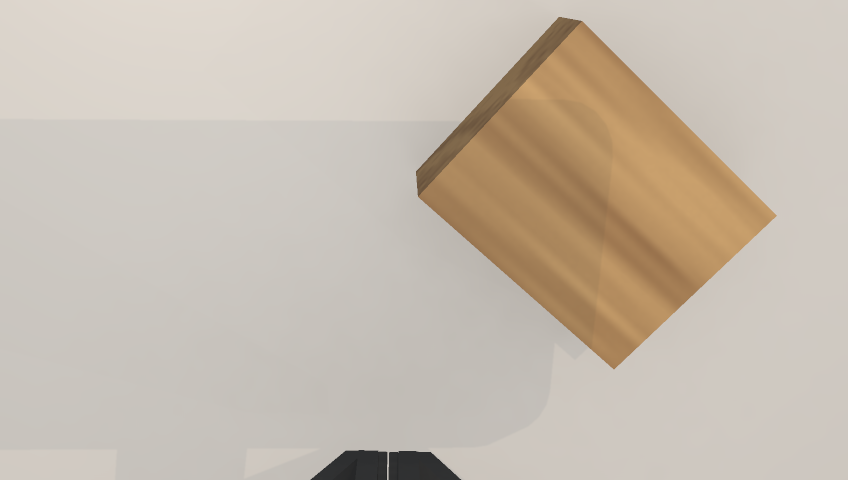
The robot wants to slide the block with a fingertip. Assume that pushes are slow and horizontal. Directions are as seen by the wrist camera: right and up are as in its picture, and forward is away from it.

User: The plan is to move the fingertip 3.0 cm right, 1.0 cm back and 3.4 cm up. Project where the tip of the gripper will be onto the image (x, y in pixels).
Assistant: (639, 194)

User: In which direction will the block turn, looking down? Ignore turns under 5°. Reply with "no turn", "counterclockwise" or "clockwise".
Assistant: counterclockwise
